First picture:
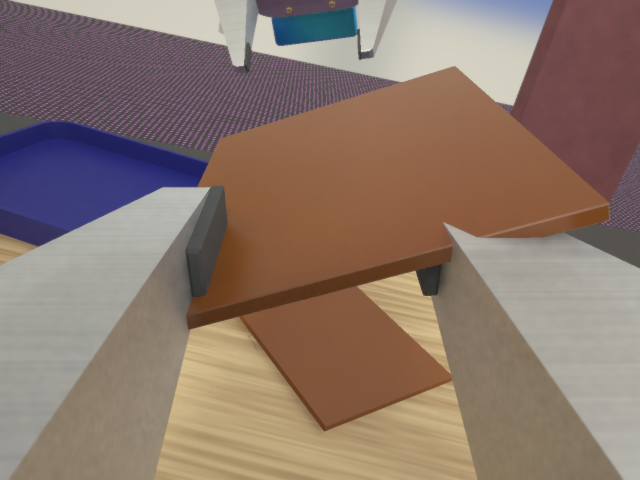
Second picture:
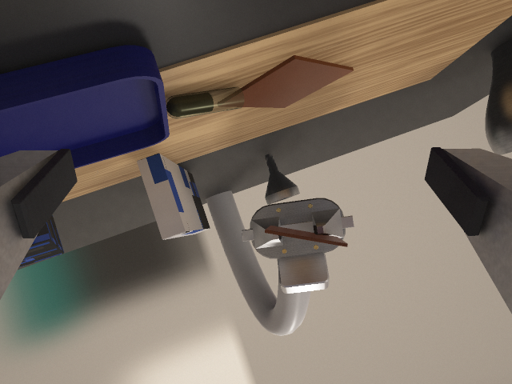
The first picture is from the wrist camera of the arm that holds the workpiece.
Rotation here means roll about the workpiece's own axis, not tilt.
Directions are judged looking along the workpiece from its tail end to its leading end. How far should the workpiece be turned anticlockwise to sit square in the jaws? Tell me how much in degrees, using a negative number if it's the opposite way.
-17.2

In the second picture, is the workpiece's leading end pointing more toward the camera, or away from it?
toward

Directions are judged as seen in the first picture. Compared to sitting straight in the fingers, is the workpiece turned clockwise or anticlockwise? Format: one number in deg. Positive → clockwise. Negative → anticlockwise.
-17.2
